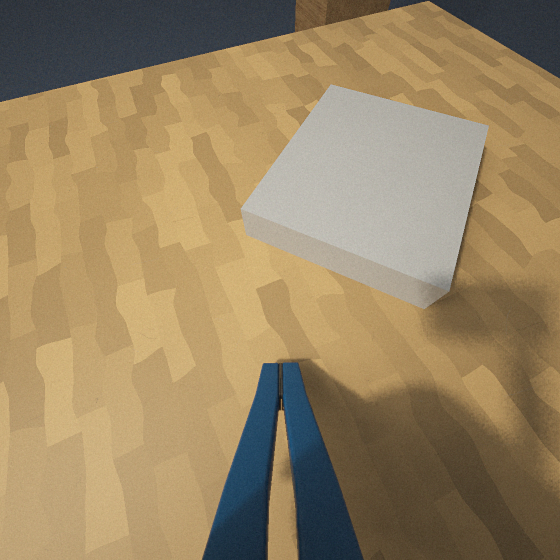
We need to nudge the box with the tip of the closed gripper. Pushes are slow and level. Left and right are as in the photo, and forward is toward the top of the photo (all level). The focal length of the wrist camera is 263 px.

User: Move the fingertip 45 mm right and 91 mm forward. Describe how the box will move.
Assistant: It slides along with almost no turn.
